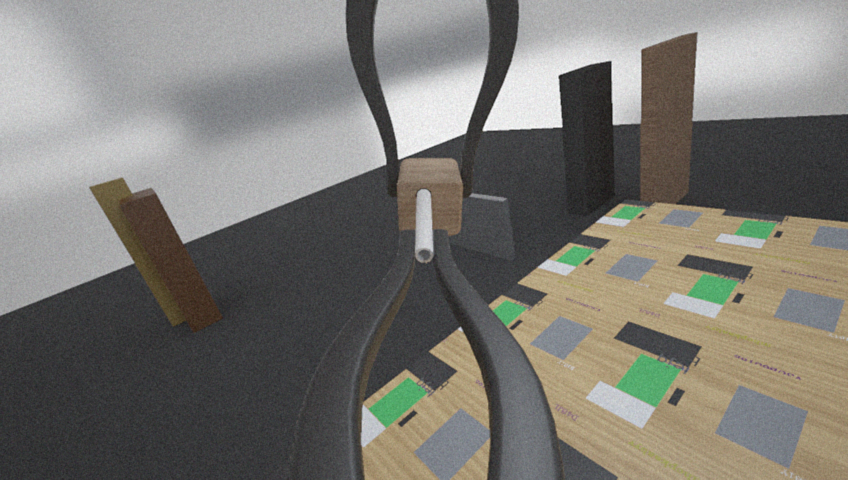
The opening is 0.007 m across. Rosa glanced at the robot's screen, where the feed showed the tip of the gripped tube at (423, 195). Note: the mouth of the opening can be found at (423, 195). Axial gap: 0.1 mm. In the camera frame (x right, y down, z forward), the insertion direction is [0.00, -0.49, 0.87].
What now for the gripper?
It's lined up and straight, so push it straight in.
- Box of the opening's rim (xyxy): [416, 188, 431, 202]
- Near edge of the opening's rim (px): (423, 188)
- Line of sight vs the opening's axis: 23.7°
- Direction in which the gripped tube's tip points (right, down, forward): [0.00, -0.49, 0.87]
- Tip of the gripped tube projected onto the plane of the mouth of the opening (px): (423, 195)
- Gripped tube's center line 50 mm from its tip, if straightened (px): (424, 253)
